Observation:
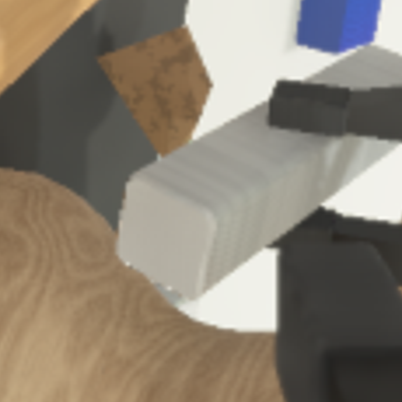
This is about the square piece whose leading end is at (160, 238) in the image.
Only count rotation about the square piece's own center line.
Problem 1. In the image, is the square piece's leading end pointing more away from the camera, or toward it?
toward
